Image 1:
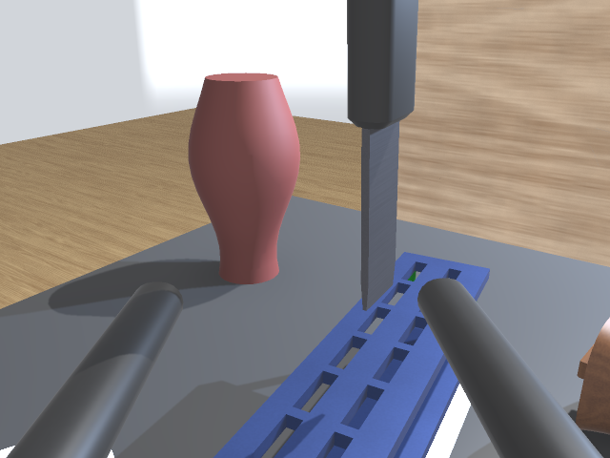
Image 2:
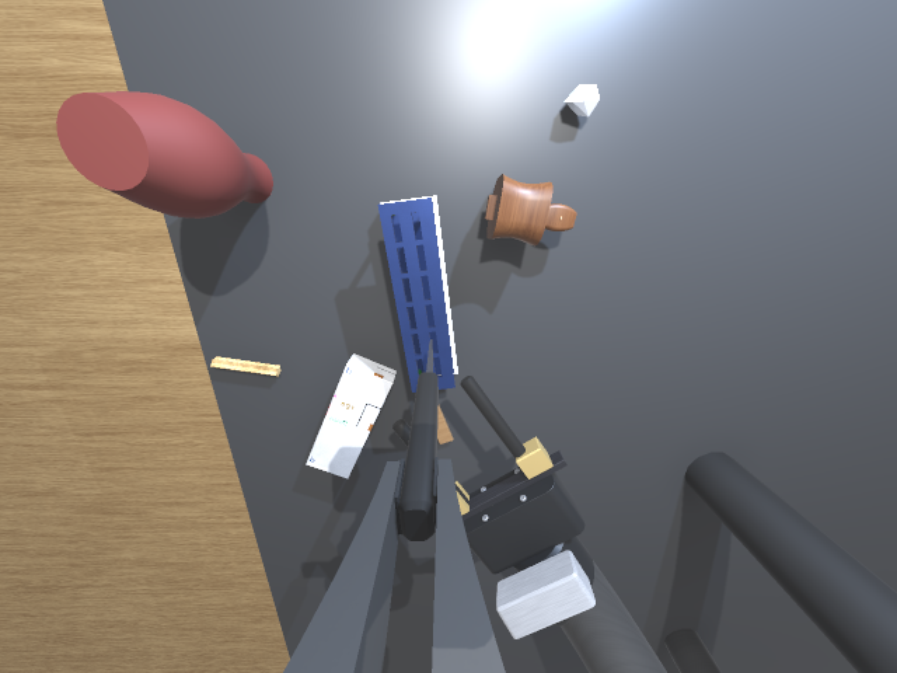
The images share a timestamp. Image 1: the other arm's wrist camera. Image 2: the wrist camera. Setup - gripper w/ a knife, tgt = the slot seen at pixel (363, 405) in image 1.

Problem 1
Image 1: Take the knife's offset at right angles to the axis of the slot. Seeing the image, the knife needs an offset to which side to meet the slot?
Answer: The left
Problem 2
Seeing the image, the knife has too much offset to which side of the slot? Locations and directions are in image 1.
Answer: The right
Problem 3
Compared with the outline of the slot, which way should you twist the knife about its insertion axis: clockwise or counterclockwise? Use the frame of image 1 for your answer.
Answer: Twist it counterclockwise.
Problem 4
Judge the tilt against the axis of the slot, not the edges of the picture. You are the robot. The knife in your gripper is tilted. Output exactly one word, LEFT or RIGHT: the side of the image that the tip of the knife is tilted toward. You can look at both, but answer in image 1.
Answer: RIGHT
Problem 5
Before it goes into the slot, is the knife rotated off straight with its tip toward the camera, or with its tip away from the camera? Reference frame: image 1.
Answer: It's rotated with its tip away from the camera.
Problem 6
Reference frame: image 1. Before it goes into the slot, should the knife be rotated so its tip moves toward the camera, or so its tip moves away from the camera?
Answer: It should be rotated so its tip moves toward the camera.
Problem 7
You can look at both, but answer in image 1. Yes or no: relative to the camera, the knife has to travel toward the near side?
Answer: Yes
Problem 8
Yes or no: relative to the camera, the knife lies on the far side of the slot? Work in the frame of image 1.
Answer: Yes
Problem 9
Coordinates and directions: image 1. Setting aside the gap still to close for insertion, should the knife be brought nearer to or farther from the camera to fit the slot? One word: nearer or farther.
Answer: nearer
